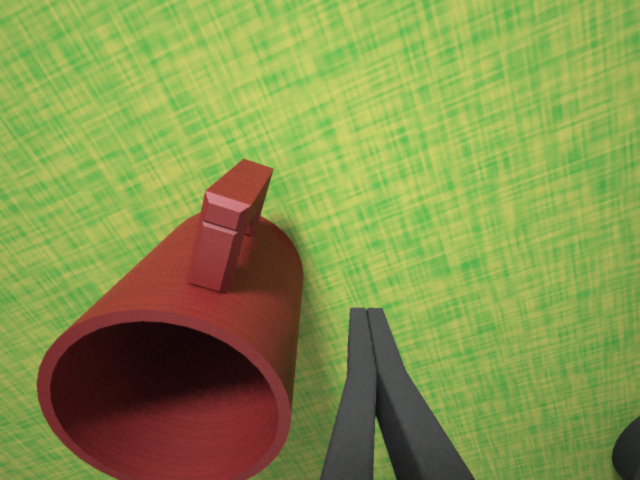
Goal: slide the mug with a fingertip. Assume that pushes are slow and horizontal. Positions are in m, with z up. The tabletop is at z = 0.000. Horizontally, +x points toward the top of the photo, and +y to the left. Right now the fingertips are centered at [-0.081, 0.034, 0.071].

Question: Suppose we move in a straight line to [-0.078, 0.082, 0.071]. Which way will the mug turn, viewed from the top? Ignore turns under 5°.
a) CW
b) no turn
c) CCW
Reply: c

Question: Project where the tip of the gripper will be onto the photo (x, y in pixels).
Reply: [197, 317]

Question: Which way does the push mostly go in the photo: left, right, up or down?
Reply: left

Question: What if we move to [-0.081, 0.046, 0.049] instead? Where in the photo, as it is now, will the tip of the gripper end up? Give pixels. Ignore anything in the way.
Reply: [321, 288]

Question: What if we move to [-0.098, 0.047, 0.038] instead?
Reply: [318, 311]

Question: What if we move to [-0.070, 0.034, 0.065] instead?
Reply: [363, 282]

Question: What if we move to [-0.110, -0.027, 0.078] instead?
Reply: [564, 420]

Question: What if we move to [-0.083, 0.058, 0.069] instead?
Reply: [284, 330]

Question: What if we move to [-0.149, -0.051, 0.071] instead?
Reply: [586, 479]

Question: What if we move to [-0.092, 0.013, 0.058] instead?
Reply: [422, 331]
